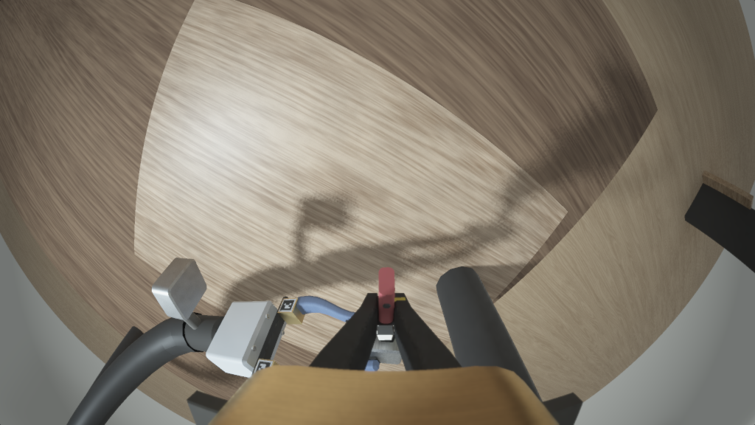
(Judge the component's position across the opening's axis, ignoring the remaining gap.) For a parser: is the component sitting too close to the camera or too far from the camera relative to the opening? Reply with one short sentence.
It is too close to the camera.
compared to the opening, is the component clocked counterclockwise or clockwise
counterclockwise
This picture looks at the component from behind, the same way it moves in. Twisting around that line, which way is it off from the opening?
Counterclockwise.
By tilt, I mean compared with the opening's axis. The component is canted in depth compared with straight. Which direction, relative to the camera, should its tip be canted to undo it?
Toward the camera
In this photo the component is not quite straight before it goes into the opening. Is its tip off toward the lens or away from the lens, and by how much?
Away from the lens, 6°
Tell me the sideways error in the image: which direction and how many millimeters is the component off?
Left, 1.8 mm
